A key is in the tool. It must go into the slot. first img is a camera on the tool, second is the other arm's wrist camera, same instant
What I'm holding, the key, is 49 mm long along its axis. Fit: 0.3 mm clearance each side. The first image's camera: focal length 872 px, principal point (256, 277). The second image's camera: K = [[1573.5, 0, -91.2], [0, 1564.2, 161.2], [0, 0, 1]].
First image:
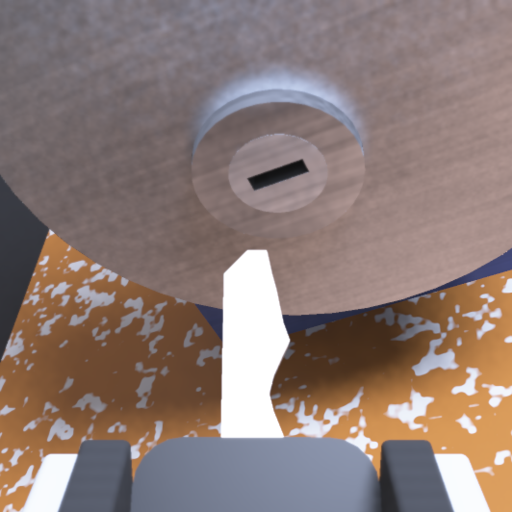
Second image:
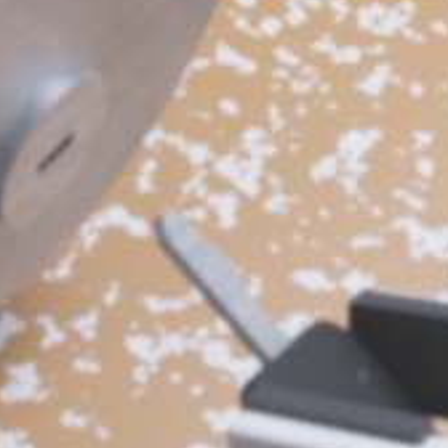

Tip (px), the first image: (256, 254)
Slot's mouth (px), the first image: (278, 174)
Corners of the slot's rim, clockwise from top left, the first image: (246, 178), (302, 158), (309, 171), (254, 190)
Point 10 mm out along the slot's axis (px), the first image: (279, 223)
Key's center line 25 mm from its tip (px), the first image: (256, 460)
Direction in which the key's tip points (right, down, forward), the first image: [0.00, -0.92, 0.39]
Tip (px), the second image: (161, 213)
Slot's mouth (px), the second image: (55, 153)
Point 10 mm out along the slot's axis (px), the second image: (116, 189)
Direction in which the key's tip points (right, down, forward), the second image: [-0.62, -0.76, 0.20]
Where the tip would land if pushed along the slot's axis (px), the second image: (49, 145)
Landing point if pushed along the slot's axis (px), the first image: (256, 162)
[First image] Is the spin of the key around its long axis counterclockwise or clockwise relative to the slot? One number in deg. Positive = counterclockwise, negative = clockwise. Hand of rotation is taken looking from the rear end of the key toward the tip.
-24
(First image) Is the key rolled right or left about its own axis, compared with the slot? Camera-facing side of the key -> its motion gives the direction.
Right
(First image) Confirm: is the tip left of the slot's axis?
Yes
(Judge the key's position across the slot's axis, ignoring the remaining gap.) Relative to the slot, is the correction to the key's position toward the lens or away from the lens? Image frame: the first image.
Away from the lens
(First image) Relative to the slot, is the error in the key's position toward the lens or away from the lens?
Toward the lens
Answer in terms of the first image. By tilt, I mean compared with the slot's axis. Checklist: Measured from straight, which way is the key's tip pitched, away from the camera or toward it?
The tip is pitched 21° toward the camera.
